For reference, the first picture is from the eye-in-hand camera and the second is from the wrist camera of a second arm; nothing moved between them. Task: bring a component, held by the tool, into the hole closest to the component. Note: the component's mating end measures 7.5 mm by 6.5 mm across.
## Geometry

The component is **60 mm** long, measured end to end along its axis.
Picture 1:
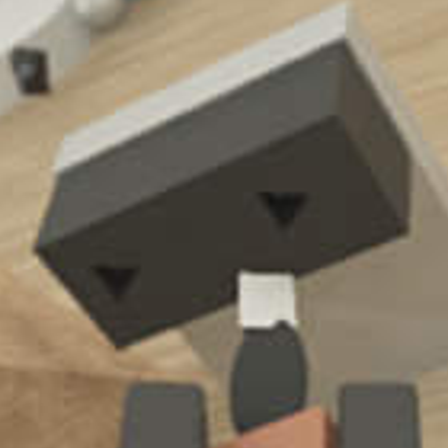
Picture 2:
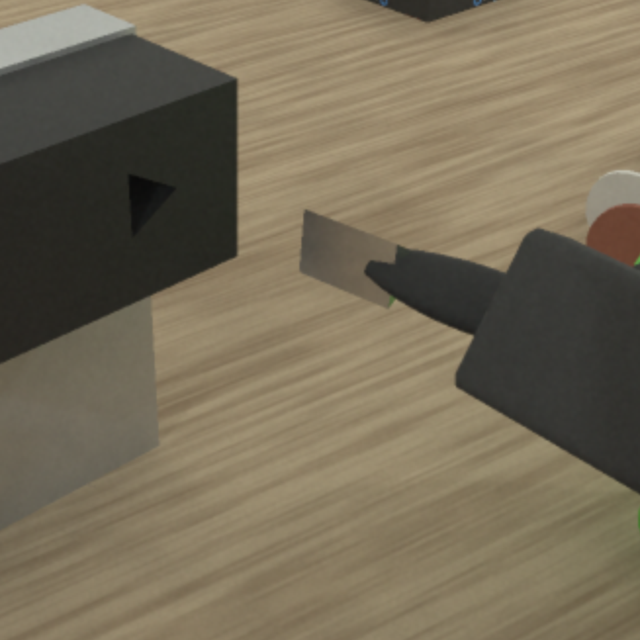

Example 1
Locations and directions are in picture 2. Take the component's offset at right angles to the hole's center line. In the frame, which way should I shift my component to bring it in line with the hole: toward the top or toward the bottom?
bottom

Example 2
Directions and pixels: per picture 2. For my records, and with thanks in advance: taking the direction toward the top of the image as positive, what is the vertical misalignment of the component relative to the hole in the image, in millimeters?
+5 mm

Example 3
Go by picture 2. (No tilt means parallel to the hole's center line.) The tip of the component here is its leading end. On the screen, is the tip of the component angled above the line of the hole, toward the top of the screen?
No

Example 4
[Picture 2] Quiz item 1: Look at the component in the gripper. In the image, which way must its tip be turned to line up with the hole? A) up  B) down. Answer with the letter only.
A

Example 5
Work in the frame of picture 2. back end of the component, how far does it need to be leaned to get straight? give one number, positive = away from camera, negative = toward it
-6°

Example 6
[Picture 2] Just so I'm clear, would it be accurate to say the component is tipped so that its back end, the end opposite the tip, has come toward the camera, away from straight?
No

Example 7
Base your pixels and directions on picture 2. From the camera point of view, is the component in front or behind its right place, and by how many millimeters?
In front, 1 mm

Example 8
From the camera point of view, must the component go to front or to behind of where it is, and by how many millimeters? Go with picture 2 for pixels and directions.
To behind, 1 mm
